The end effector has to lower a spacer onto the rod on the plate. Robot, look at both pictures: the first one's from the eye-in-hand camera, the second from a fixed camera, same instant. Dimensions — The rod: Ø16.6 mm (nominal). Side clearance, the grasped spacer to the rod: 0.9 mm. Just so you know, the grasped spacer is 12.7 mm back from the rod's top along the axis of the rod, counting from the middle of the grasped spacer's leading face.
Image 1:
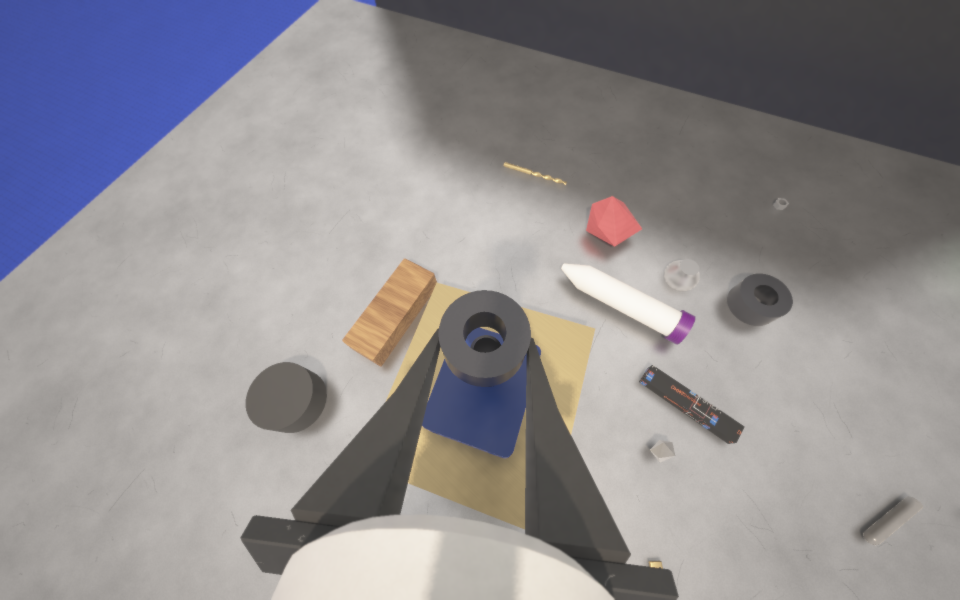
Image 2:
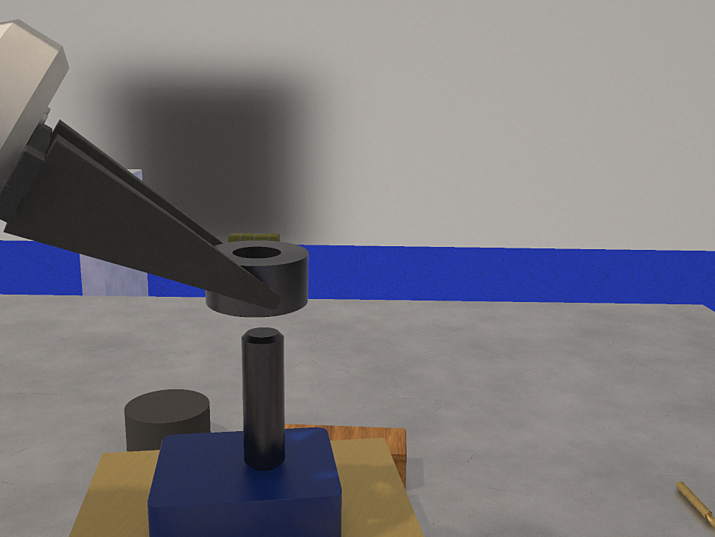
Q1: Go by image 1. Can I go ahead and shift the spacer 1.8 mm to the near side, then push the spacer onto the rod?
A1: No. That move goes the wrong way. Swing the spacer's top 2° left, pivoting on its leading end. Move the spacer 1.8 mm to the far side. Then guide it straight on.
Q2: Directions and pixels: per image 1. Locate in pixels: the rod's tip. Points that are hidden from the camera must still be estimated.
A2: (485, 349)
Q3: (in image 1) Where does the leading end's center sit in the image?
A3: (484, 345)
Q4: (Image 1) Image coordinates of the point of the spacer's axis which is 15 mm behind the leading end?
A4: (484, 334)
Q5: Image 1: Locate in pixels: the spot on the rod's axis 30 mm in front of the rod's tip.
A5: (483, 329)
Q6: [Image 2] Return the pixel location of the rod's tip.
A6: (262, 332)
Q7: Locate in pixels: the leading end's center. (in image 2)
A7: (257, 300)
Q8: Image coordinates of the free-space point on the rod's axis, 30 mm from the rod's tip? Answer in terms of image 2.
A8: (261, 256)
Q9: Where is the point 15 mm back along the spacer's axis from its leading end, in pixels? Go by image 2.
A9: (257, 263)
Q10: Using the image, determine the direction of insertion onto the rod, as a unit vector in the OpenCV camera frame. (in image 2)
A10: [-0.02, 0.97, 0.23]
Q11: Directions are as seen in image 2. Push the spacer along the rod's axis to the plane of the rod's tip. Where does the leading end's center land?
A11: (257, 332)
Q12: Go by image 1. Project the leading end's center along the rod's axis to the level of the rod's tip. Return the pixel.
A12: (485, 352)
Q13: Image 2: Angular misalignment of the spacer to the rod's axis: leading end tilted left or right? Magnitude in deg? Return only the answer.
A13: 0°
